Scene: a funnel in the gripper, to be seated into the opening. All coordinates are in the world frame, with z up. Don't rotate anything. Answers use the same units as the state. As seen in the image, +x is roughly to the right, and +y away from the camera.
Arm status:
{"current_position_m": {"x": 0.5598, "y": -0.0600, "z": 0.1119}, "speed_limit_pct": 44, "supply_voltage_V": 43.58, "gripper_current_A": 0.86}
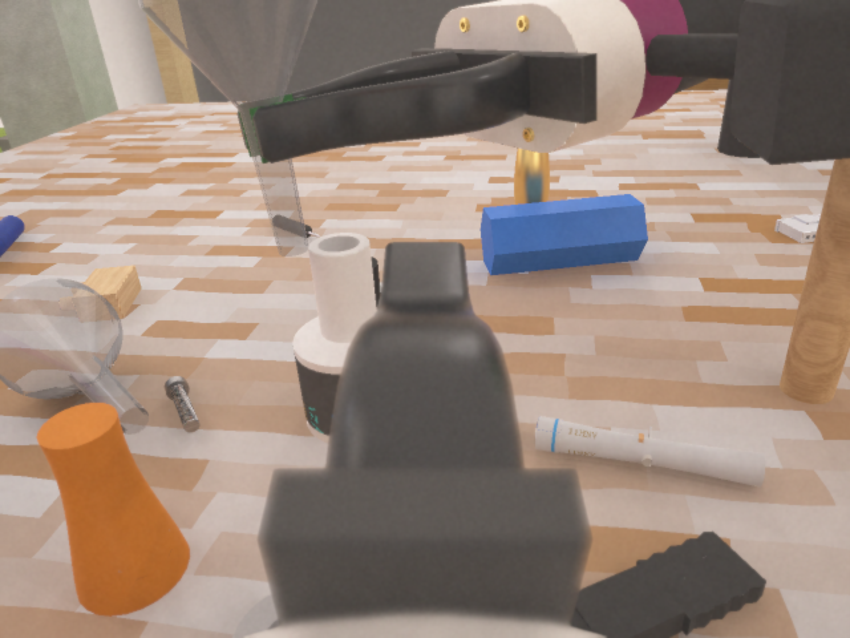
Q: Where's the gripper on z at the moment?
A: 0.1119
